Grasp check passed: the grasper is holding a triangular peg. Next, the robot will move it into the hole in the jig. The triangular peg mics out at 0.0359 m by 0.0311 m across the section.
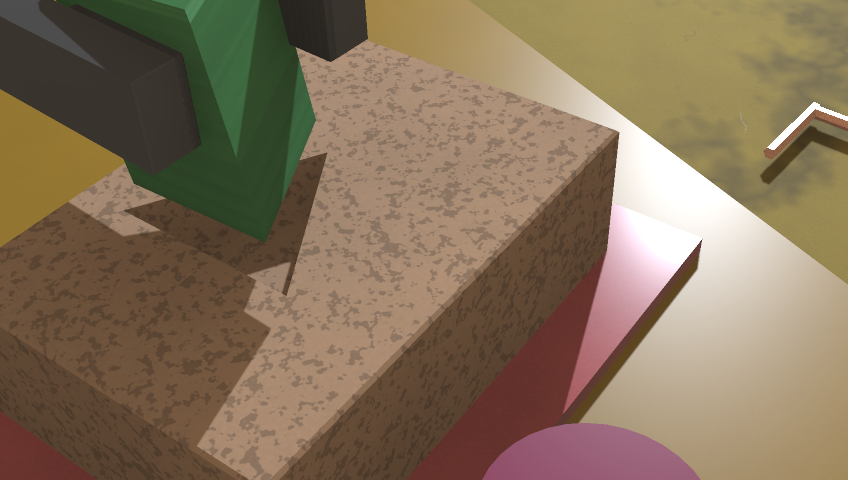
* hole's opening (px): (246, 215)
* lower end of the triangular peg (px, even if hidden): (240, 184)
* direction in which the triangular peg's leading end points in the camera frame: [0.17, 0.76, 0.62]
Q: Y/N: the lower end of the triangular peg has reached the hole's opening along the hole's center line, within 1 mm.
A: no
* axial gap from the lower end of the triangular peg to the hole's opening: 0.0074 m
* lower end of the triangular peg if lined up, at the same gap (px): (240, 184)
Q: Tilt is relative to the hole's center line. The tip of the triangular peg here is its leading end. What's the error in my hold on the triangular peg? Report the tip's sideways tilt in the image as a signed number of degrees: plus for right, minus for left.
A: 7°
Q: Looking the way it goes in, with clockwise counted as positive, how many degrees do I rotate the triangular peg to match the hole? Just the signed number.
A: -3
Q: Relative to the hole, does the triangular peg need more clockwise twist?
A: No.
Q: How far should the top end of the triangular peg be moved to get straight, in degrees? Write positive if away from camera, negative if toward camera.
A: -4°
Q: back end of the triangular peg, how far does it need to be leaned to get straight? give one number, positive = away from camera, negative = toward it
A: -4°
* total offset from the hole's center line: 0.0001 m
